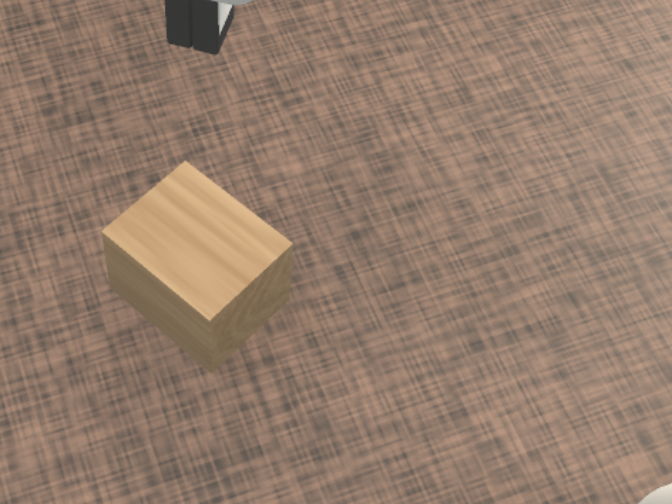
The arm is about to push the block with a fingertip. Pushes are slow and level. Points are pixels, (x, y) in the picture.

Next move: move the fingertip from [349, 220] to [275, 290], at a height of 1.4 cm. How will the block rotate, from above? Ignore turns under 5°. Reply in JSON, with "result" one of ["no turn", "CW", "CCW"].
{"result": "CW"}
